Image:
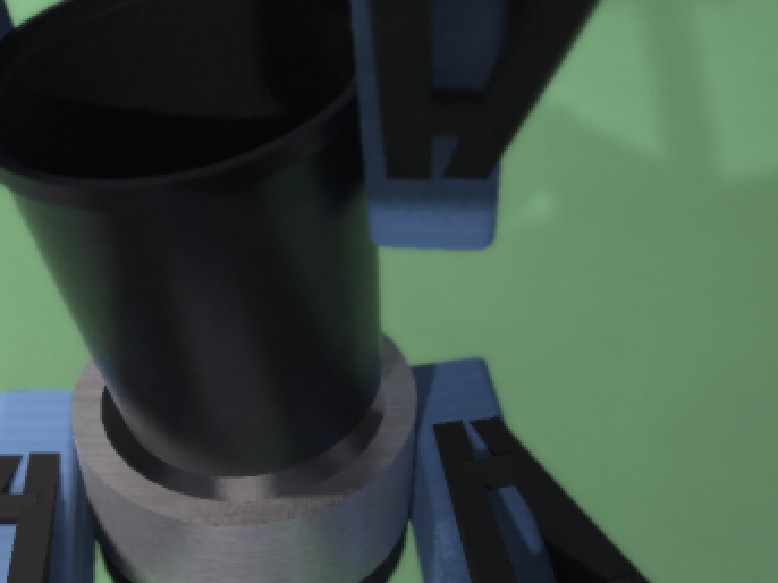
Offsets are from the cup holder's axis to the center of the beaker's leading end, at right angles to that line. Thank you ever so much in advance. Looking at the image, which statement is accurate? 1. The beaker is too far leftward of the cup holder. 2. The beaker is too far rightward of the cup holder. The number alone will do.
2
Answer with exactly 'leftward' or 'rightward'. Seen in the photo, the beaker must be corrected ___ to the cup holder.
leftward
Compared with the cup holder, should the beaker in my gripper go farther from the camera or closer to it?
It should go farther from the camera.
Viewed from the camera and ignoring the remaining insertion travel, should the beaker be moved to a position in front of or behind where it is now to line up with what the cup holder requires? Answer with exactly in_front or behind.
behind
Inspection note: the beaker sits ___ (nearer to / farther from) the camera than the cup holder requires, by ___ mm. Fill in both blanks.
Nearer to, 2 mm
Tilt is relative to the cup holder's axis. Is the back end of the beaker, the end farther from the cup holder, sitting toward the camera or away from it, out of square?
Toward the camera
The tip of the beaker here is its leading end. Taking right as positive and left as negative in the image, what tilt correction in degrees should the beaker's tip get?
-7°
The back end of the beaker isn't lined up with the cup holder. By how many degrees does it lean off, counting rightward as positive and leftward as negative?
-7°
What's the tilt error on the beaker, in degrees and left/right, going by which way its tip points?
7° right
